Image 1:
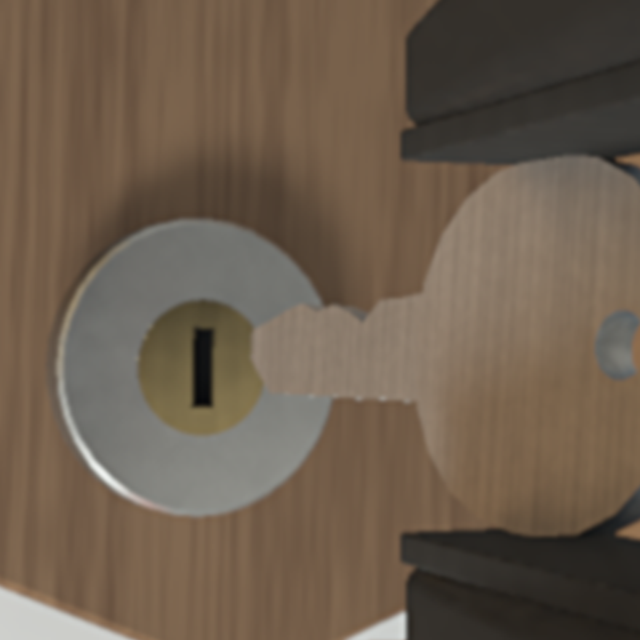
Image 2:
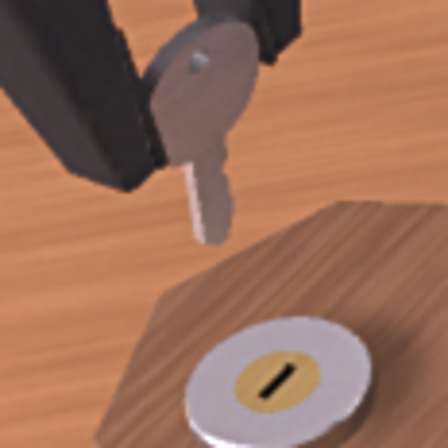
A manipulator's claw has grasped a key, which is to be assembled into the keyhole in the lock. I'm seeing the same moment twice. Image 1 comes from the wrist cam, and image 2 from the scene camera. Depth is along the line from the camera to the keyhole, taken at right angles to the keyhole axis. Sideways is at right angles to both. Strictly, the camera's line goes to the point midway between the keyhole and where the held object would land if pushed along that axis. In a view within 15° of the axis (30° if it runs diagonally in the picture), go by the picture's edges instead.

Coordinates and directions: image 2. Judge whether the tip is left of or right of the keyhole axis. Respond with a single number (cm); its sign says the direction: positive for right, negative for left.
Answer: -0.13
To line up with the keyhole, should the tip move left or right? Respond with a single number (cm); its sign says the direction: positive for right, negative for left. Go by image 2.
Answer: 0.13
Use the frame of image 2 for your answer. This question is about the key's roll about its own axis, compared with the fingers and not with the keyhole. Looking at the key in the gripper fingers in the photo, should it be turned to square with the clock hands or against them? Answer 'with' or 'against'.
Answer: against
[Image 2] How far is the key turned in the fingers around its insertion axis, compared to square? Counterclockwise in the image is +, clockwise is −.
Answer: -4.0°
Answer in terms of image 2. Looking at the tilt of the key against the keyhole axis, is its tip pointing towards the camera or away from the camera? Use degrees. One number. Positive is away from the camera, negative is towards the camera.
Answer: 8.4
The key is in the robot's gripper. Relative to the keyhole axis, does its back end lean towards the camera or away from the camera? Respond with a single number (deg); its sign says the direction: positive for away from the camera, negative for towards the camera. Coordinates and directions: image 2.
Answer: -8.4
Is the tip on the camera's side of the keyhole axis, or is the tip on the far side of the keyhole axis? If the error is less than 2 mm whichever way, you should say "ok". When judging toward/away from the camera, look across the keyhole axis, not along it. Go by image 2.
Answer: far side
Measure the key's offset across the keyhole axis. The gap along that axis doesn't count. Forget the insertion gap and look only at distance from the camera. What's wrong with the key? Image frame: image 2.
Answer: Too far from the camera.
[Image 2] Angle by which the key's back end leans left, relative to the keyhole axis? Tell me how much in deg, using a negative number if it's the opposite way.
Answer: -6.5
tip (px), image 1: (261, 345)
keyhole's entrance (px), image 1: (202, 367)
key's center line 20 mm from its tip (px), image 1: (417, 345)
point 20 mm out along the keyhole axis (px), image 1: (279, 370)
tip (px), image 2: (219, 239)
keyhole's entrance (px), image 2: (277, 381)
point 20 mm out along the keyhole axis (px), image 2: (247, 293)
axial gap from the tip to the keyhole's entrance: 2.78 cm
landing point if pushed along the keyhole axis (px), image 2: (262, 363)
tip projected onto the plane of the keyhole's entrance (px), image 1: (156, 345)
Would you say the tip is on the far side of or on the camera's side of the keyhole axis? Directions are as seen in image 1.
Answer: camera's side
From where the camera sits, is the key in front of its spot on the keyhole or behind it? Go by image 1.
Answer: in front
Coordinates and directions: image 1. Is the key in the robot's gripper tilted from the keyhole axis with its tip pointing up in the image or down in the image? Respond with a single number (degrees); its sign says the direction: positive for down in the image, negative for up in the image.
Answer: 0.0
